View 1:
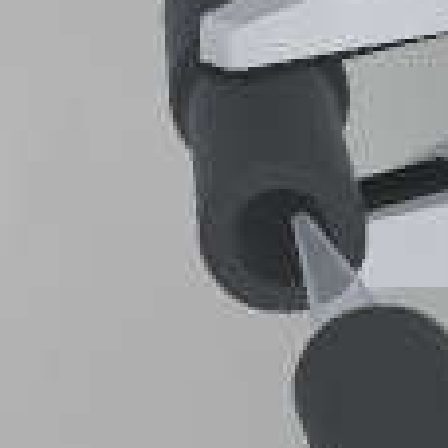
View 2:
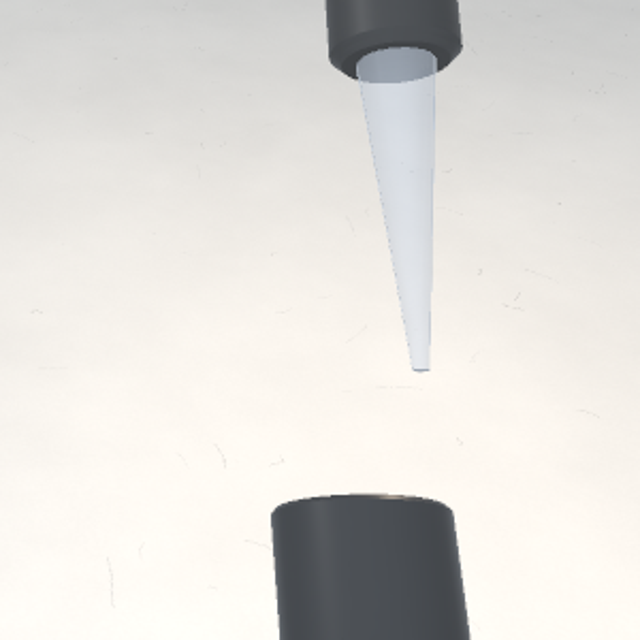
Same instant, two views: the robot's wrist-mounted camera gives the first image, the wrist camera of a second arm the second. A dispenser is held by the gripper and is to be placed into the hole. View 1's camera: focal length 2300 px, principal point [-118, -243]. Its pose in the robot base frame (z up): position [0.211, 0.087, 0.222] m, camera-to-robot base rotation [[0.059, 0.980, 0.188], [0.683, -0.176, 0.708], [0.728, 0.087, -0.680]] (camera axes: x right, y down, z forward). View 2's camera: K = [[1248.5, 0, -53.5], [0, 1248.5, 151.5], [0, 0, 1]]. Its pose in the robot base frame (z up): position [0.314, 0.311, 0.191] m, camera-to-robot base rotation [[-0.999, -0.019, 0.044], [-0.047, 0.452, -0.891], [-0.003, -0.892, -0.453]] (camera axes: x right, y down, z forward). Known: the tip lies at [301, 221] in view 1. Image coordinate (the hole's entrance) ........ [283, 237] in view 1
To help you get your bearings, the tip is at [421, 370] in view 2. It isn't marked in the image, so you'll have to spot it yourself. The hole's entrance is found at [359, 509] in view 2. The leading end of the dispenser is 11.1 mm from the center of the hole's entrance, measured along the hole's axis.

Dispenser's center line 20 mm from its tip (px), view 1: [354, 332]
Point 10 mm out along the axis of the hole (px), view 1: [292, 288]
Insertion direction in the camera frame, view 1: [0.10, -0.19, 0.98]
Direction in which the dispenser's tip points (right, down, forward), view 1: [0.00, -0.17, 0.98]
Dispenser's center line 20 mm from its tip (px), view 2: [401, 139]
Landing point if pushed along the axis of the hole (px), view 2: [439, 510]
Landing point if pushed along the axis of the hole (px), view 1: [291, 168]
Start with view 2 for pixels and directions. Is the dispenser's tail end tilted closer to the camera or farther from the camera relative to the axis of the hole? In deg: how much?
5° closer
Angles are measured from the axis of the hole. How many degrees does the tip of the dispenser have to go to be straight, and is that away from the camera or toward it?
5°, toward the camera
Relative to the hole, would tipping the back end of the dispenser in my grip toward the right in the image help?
No
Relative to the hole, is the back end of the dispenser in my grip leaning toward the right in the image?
Yes
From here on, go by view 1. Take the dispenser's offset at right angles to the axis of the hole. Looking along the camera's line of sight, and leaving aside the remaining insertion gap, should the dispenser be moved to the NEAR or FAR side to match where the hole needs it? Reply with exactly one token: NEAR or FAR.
FAR
